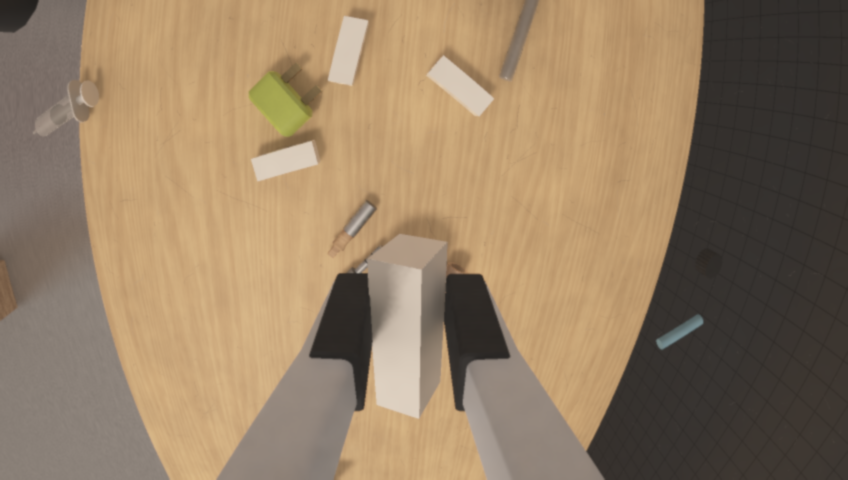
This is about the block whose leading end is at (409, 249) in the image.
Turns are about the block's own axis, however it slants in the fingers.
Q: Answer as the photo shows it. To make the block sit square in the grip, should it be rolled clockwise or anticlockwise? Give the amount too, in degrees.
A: Anticlockwise, 24°
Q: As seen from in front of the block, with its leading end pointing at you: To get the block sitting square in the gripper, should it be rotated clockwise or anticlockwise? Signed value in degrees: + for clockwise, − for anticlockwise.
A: -24
